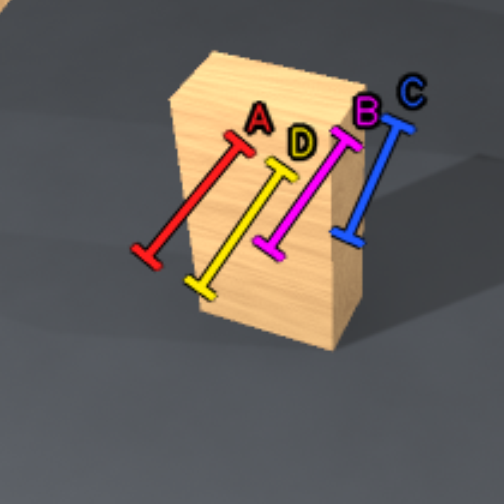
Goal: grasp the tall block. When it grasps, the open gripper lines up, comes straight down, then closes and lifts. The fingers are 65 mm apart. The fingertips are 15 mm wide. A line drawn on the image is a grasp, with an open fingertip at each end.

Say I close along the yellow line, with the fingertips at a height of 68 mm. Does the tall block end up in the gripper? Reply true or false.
false
